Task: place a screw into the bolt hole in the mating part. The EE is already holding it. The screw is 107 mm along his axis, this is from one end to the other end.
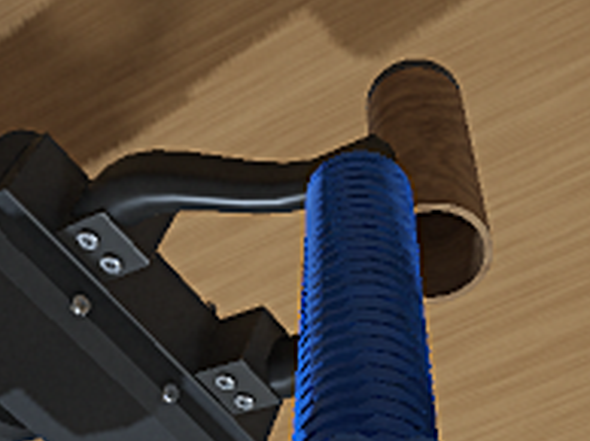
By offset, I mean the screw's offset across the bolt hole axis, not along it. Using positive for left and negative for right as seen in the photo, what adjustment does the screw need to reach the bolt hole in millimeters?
-13.1 mm

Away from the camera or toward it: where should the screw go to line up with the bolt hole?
Away from it

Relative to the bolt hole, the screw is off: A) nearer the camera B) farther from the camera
A
